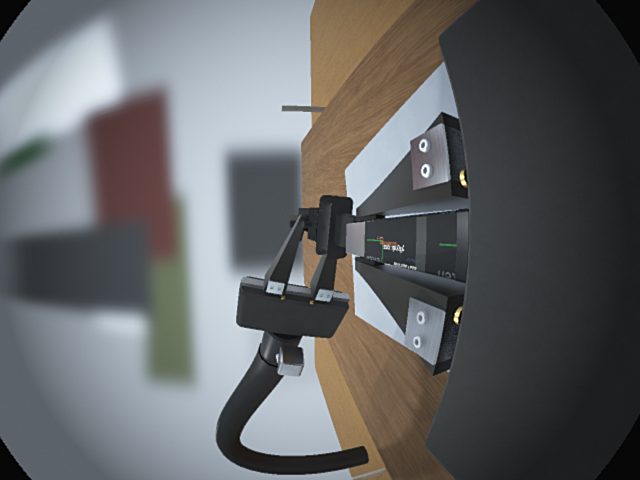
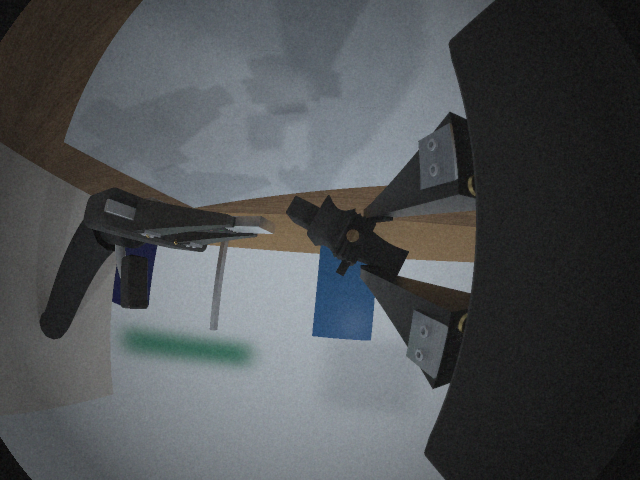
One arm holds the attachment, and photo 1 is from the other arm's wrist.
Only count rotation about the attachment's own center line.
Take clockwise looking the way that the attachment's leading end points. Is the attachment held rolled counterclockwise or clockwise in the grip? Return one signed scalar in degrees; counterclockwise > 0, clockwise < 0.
-10.6
